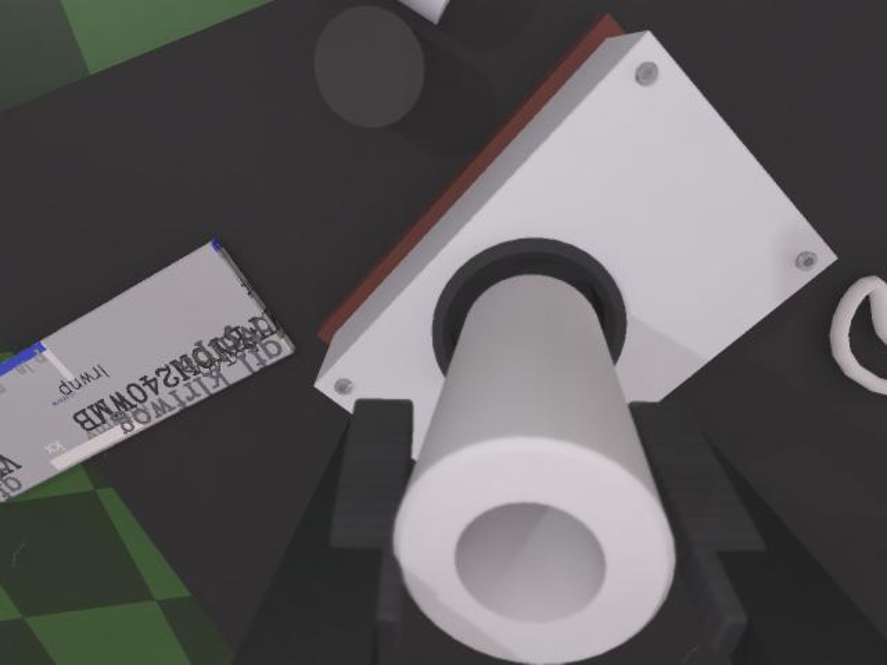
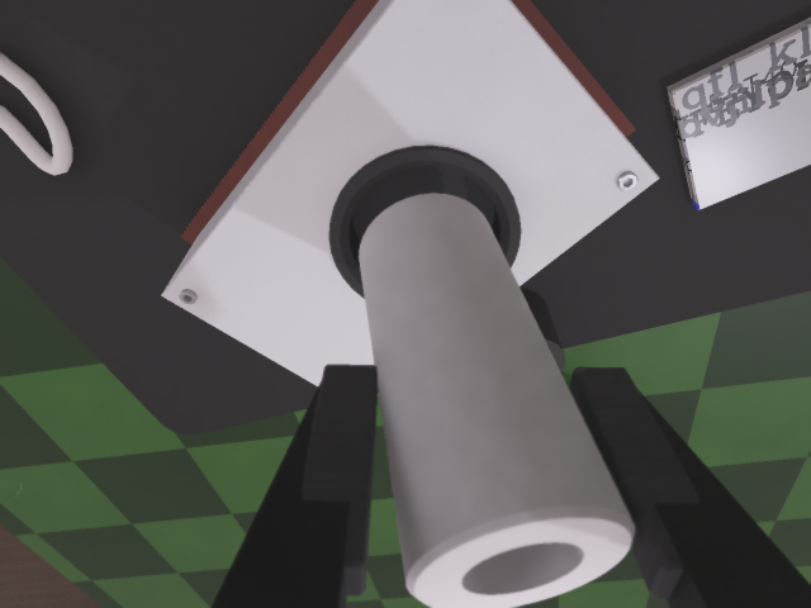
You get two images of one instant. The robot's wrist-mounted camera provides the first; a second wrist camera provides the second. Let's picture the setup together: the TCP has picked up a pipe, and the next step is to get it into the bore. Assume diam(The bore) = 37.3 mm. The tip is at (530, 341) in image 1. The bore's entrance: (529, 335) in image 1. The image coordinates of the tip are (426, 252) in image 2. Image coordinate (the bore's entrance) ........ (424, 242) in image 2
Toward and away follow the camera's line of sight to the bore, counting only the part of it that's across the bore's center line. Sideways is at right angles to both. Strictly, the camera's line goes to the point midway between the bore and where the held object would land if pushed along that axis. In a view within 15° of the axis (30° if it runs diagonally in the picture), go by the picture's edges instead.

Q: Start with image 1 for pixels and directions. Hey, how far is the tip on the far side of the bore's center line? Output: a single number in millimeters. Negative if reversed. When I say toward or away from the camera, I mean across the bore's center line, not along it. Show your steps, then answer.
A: Image 1: tip at (530, 341), bore at (529, 335)
Image 2: tip at (426, 252), bore at (424, 242)
Let g be the gap along the axis, d the offset away from image 1's camera, and s the offset to the right in image 1
s ≈ -0.1 mm
In image 1 it looks 1.6 mm out along the axis: 0.44 g + 0.9 d = 1.6
In image 2 it looks 2.5 mm out along the axis: 0.52 g - 0.82 d + 0.23 s = 2.5
Solving: g = 4.3 mm, d = -0.3 mm
=> -0.3
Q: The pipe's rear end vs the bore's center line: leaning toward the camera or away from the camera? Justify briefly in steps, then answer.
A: Tip at (530, 341)
50 mm back along its center line: (529, 458)
If it were straight, that would be at (578, 483)
The difference has a component of 34.5 px toward the camera
At about 5.29 px/mm, that's 34.5 / 5.29 = 6.5 mm
Its rear end leans asin(6.5 / 50) = 7° that way, so its tip points away from the camera
=> toward
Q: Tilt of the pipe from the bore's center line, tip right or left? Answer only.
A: right
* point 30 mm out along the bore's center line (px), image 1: (551, 401)
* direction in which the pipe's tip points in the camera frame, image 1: [0.15, -0.34, 0.93]
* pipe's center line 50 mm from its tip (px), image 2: (480, 431)
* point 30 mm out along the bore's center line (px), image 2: (429, 320)
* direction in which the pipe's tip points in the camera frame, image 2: [-0.15, -0.67, 0.73]
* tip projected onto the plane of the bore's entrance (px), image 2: (425, 243)
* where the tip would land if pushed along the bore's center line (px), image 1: (528, 334)
